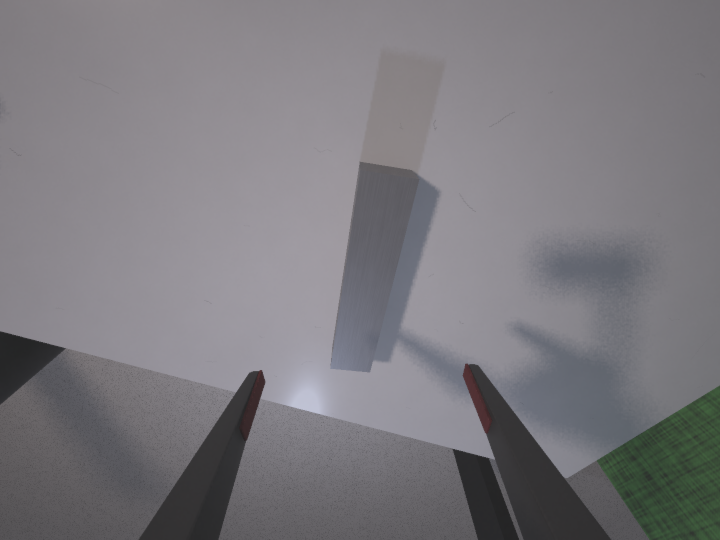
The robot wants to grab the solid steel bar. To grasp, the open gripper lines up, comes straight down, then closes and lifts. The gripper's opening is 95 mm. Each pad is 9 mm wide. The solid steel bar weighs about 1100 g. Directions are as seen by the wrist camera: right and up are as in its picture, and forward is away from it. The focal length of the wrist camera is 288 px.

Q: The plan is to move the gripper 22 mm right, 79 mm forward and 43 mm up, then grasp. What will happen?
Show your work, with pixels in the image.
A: Open fingertips: [328, 280] and [454, 276]
Their height above the table: 7 mm
Way in: clear.
The fingers overlap it by 18 mm from their tips.
Width at the pads: 34 mm
Once gripped, the pads press on it about 5° from head-on.
Weight: about 1100 g
Center of mass: [365, 282], 0 mm horizontally from the middle of where it's gripped
The pads can hold that.
Answer: It's held firmly, and lifts cleanly.

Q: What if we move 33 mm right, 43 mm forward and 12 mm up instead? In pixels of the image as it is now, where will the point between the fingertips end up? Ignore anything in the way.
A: [416, 328]

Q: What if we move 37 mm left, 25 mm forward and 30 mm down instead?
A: [297, 410]

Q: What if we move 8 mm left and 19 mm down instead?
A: [346, 413]

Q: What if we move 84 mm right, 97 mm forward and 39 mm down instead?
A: [465, 377]
